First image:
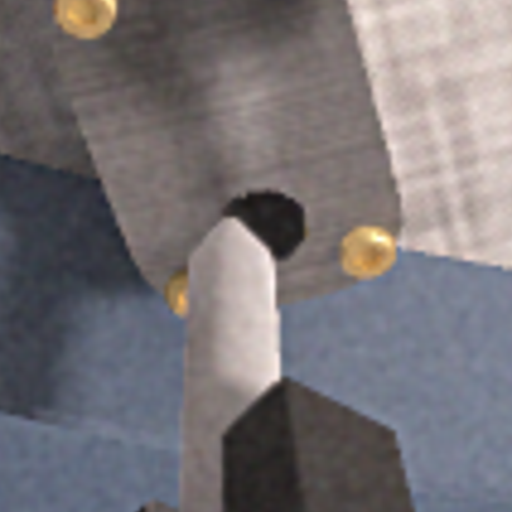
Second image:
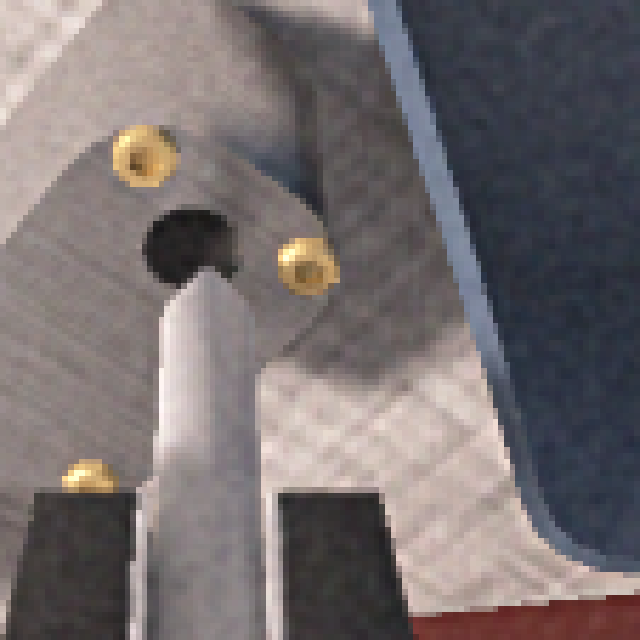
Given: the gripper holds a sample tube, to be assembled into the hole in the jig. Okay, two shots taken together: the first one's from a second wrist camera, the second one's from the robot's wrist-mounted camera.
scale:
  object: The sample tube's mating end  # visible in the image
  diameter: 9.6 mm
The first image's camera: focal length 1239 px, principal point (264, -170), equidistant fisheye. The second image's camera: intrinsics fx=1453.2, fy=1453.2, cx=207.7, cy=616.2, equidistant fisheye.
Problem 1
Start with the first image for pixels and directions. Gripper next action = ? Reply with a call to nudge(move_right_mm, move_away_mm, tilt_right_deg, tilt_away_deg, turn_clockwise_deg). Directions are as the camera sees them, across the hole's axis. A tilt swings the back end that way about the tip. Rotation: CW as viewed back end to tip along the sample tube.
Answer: nudge(3.8, 0.6, 0, 0, 0)
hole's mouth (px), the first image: (263, 228)
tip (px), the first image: (230, 225)
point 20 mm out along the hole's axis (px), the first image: (268, 336)
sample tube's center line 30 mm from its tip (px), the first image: (232, 398)
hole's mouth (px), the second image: (191, 251)
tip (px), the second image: (208, 278)
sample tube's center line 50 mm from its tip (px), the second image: (208, 613)
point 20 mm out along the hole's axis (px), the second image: (189, 361)
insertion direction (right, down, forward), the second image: [0.00, -0.73, 0.69]
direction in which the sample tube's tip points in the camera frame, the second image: [0.00, -0.73, 0.69]
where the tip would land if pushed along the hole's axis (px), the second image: (208, 277)
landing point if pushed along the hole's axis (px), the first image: (230, 224)
